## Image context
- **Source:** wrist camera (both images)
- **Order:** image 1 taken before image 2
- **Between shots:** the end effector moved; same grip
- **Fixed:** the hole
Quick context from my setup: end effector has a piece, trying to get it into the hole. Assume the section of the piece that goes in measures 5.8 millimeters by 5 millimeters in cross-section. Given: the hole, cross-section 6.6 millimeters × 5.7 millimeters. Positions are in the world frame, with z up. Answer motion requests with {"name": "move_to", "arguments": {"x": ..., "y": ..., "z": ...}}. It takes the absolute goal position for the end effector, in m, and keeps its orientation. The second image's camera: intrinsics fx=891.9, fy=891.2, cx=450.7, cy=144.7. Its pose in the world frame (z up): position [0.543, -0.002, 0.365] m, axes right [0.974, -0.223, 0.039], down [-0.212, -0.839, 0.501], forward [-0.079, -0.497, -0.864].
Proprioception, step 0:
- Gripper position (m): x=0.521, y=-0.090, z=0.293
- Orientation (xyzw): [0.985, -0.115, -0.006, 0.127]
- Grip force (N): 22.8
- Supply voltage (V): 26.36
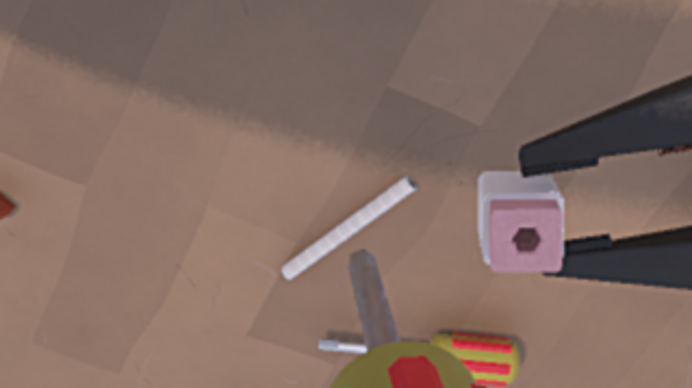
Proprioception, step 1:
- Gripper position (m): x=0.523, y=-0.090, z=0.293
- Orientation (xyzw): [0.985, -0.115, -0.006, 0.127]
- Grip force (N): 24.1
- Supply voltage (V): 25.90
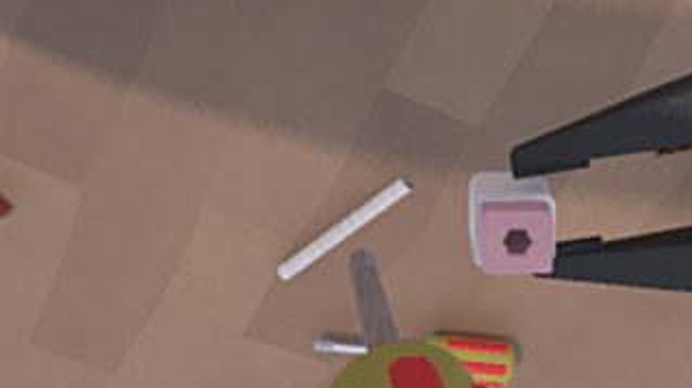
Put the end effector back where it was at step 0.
{"name": "move_to", "arguments": {"x": 0.521, "y": -0.090, "z": 0.293}}

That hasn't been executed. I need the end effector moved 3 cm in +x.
{"name": "move_to", "arguments": {"x": 0.553, "y": -0.090, "z": 0.293}}

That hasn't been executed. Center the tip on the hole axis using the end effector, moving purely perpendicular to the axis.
{"name": "move_to", "arguments": {"x": 0.555, "y": -0.098, "z": 0.294}}

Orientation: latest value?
[0.985, -0.115, -0.006, 0.127]
